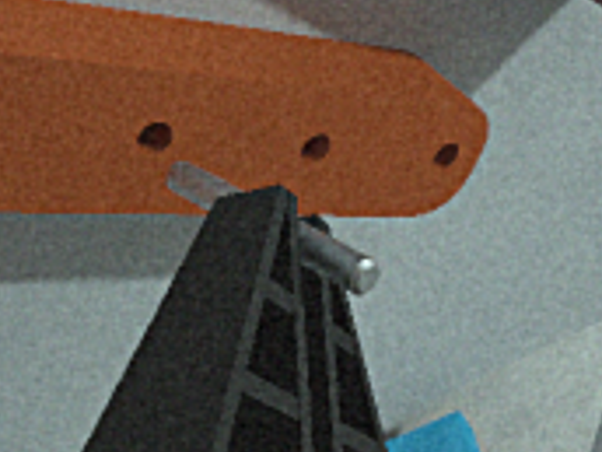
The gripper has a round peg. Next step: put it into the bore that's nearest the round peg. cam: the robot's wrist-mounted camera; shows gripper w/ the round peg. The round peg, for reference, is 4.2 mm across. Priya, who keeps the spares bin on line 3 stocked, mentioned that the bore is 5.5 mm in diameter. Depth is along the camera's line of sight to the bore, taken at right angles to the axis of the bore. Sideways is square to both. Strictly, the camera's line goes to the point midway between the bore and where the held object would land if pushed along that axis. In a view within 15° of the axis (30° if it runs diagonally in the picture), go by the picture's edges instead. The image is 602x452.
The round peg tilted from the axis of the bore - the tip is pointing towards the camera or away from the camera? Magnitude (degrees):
6° away
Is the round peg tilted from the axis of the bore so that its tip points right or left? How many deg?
16° left
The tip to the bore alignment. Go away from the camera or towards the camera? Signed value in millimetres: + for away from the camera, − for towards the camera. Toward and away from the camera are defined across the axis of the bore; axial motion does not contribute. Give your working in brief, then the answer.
Tip at (176, 174), bore at (155, 139)
Gap along the axis ≈ 12.0 mm
Pushed straight in, it lands at (139, 124)
Its miss has a component of 20.5 px towards the camera
Scale that way ≈ 5.51 px/mm
Offset = 20.5 / 5.51 = 3.7 mm
=> 3.7
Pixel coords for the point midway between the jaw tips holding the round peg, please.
(273, 211)
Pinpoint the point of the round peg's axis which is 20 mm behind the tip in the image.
(277, 229)
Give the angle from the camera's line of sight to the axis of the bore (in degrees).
42
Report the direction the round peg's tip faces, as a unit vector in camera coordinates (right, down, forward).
[-0.63, -0.29, 0.72]
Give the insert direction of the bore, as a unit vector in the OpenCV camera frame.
[-0.47, -0.54, 0.69]
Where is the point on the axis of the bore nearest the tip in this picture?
(192, 188)
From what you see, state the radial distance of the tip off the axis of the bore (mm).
3.8
